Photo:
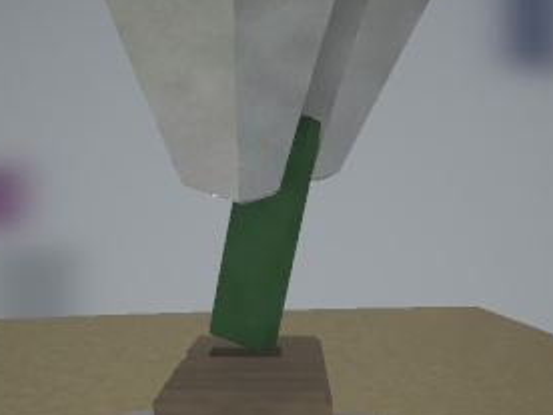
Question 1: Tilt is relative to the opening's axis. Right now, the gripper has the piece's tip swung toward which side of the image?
Left
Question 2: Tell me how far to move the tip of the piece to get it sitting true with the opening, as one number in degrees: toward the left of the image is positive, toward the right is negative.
-12°
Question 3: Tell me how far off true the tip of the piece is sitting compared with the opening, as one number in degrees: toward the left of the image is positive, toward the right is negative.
12°
